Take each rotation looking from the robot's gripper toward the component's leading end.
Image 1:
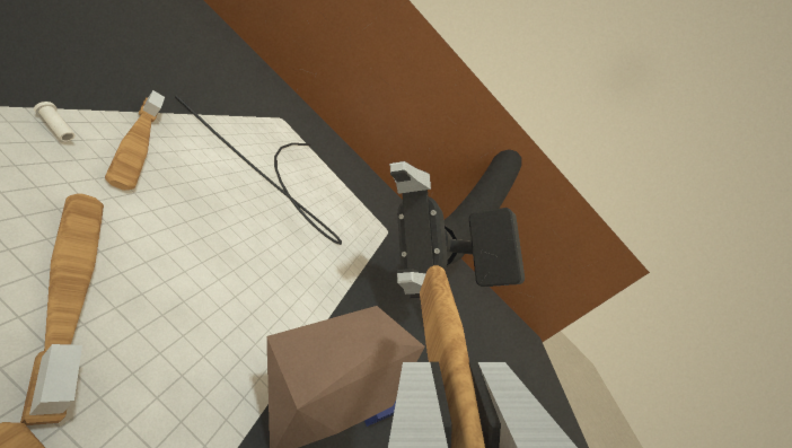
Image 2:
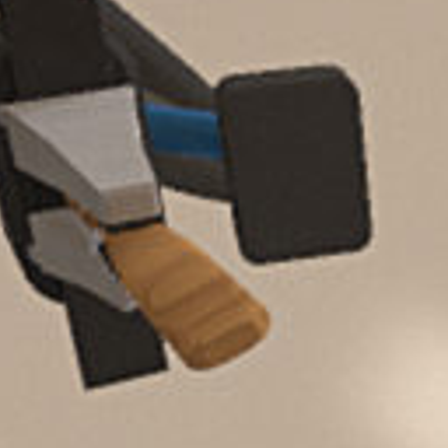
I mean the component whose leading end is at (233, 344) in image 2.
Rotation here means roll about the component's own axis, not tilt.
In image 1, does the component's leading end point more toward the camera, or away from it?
Away
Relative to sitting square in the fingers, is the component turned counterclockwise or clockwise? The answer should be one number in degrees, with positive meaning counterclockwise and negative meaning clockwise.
-17
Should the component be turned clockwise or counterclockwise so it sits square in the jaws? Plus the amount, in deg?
Counterclockwise, 17°
